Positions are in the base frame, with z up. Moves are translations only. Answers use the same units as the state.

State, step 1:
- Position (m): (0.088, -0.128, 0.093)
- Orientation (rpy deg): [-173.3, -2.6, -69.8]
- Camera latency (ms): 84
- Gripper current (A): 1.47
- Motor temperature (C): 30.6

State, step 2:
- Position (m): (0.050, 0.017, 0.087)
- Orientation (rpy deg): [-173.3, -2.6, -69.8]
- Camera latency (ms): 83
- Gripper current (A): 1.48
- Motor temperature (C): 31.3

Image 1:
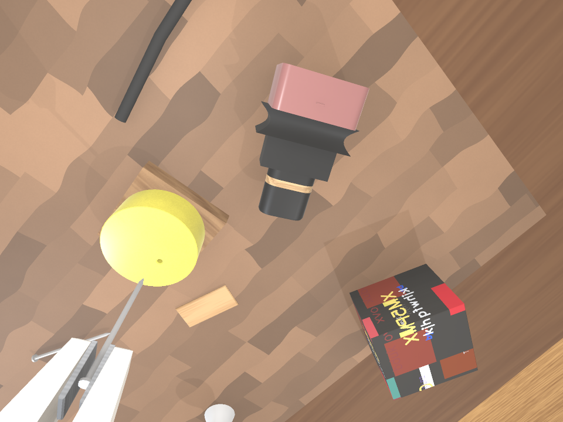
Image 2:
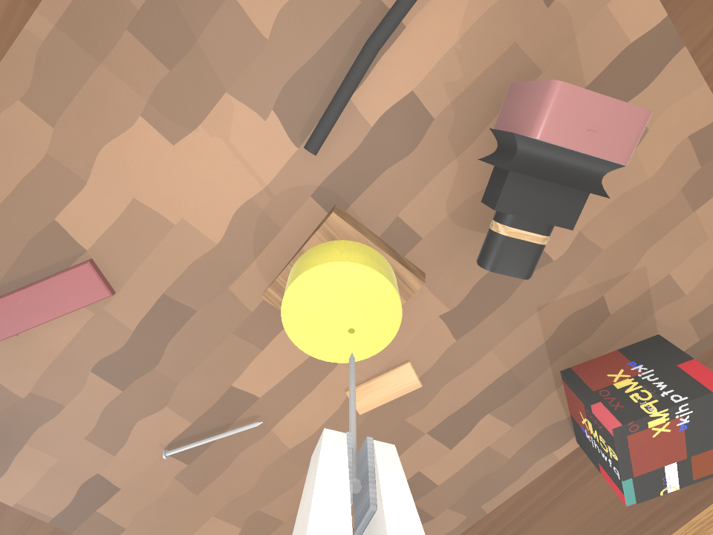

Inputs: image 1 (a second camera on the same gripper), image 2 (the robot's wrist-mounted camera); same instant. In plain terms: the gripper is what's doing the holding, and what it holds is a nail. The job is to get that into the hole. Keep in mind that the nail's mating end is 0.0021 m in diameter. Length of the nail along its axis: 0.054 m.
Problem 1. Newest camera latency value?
83 ms

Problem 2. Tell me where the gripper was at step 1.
(0.088, -0.128, 0.093)
